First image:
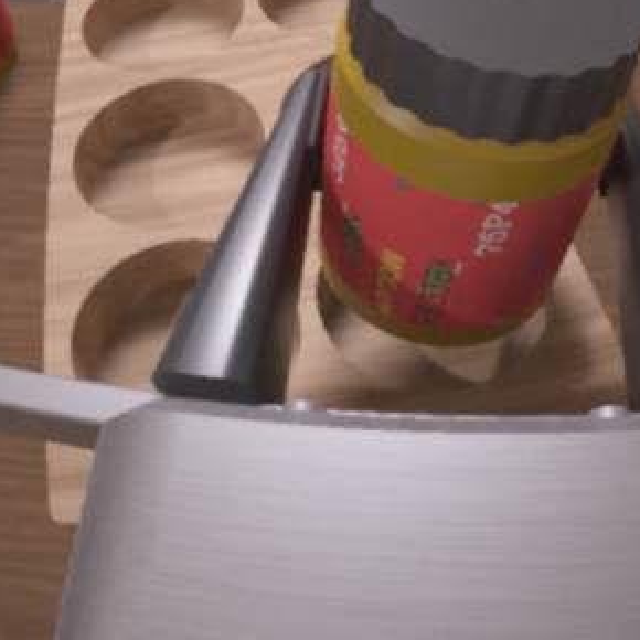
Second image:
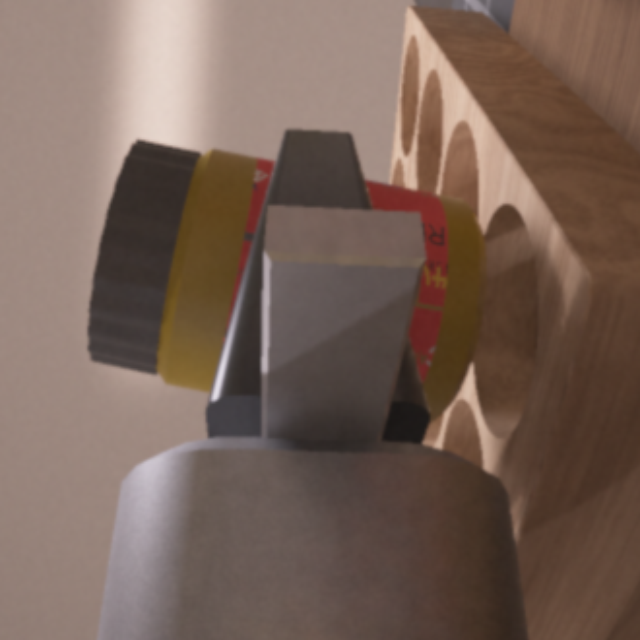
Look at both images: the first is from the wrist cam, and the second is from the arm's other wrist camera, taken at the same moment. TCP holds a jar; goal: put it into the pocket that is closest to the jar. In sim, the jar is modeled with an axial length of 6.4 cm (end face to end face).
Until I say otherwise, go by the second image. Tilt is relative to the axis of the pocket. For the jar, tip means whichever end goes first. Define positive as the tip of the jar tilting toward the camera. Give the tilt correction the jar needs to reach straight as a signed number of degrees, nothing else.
6
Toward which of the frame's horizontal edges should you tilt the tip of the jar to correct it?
Toward the top edge
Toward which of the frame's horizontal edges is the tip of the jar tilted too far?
Toward the bottom edge
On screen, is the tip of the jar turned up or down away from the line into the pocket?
down
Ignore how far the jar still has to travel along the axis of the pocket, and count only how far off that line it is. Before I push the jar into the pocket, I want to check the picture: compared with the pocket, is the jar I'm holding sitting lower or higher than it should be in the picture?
higher
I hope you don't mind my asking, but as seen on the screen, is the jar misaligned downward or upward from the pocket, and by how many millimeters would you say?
Upward, 1.3 mm
